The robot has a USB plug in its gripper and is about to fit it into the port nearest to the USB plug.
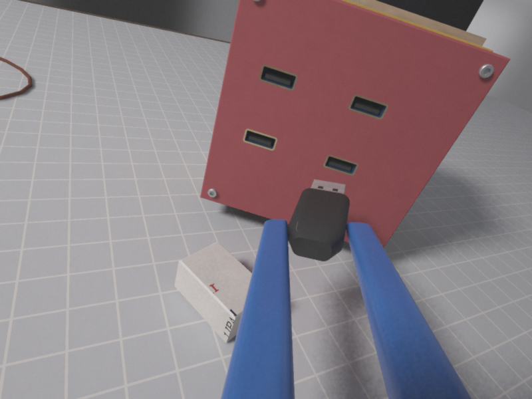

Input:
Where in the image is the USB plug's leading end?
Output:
[329, 186]
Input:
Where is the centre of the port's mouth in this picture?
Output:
[340, 165]
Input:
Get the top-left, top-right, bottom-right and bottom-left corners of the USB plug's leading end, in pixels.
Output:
[314, 178], [346, 184], [344, 194], [312, 189]
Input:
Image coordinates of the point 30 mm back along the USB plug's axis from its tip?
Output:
[316, 232]
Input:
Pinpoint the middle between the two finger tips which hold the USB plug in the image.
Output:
[316, 225]
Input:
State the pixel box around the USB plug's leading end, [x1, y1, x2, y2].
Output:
[312, 178, 346, 194]
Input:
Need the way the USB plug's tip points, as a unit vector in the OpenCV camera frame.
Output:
[0.29, -0.50, 0.82]
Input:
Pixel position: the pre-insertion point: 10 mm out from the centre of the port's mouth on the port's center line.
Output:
[342, 177]
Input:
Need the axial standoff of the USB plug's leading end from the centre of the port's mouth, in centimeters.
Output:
1.59 cm
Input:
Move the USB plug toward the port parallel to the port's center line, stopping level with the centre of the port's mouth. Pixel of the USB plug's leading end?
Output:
[327, 167]
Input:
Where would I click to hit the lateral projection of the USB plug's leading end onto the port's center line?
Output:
[343, 184]
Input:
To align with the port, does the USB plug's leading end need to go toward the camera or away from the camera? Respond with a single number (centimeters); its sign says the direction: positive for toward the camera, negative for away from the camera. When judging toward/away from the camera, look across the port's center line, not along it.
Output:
0.02
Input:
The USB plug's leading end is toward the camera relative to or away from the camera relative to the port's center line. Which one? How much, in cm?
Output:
Away, 0.02 cm
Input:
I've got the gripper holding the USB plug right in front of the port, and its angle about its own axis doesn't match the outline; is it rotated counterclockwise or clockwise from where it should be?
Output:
It's rotated 14.2° counterclockwise from where it should be.
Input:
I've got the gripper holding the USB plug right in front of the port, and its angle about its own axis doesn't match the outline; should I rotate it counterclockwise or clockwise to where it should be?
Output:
Rotate it 14.2° clockwise.
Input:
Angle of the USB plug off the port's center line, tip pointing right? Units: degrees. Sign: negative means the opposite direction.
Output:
9.0
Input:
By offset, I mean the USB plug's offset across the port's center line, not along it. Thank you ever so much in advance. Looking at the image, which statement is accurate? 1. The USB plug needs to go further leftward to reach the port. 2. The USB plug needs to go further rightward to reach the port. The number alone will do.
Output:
2
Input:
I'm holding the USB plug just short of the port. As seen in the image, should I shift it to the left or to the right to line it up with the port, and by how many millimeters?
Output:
To the right, 5.4 mm
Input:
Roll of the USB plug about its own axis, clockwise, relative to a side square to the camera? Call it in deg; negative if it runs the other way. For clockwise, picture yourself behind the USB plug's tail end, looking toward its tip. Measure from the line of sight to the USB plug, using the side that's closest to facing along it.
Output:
-5.9
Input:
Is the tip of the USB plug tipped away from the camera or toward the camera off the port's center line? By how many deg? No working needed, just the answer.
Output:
Away, 3.9°
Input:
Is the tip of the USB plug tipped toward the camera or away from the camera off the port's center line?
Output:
Away
